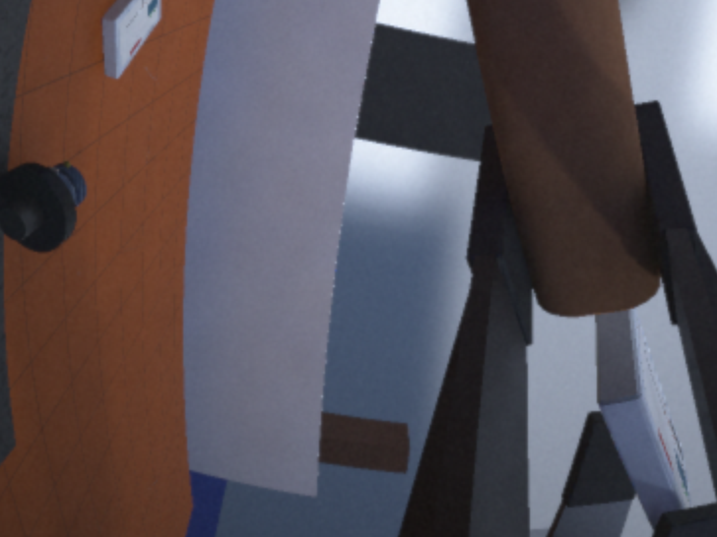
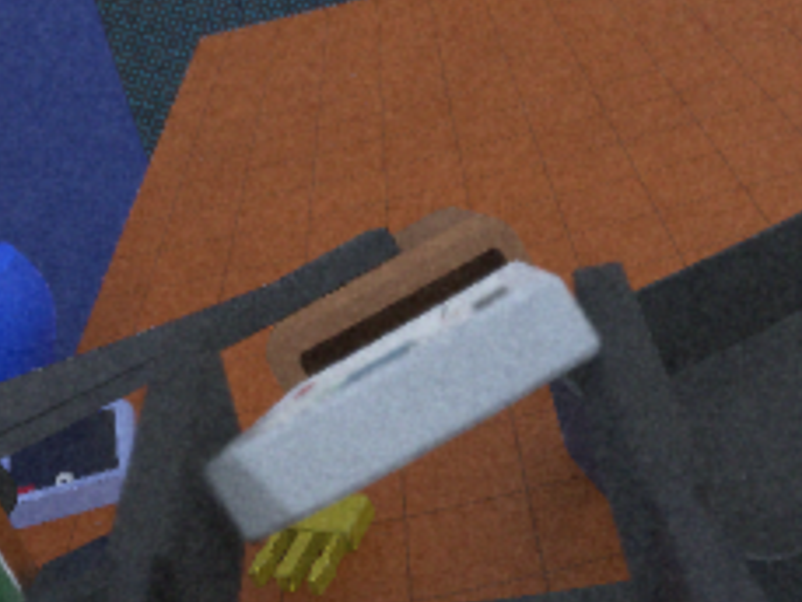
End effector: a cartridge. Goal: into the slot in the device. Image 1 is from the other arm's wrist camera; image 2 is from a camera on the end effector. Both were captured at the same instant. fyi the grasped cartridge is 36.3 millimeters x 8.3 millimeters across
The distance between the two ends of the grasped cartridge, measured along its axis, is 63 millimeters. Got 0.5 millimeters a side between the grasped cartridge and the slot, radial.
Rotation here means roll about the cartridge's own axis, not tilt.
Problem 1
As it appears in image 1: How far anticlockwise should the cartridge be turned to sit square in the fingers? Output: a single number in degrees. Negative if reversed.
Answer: 22.5
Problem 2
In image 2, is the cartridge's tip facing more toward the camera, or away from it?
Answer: Away
